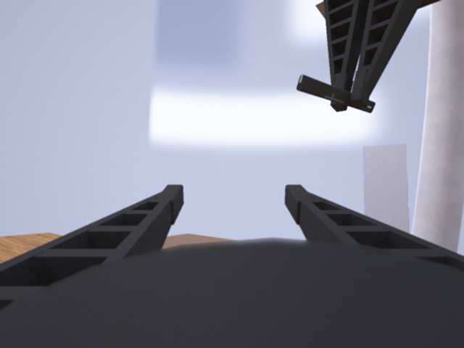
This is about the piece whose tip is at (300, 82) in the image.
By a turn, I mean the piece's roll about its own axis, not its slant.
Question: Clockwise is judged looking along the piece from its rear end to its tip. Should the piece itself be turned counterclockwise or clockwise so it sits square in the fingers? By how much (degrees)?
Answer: Clockwise, 22°
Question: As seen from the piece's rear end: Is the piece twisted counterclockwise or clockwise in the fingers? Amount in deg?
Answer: Counterclockwise, 22°
